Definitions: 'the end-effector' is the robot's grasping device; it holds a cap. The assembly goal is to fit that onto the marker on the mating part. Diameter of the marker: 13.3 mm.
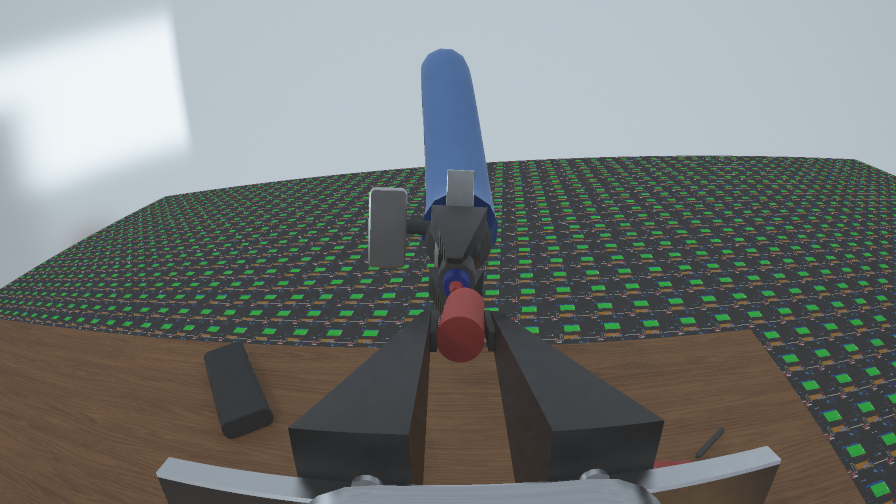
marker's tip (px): [455, 292]
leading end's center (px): [464, 306]
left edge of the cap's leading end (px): [445, 305]
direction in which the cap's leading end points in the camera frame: [0.07, -0.14, 0.99]
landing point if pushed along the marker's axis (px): [465, 295]
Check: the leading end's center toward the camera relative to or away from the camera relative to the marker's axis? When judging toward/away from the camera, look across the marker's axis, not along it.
away
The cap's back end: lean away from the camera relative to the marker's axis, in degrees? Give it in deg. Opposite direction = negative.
-1
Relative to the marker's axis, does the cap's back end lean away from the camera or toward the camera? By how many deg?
toward, 1 deg
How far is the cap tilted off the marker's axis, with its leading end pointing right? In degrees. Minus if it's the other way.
+2
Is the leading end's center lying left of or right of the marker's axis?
right
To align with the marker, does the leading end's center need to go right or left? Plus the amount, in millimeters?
left, 4.4 mm
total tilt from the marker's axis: 2 deg
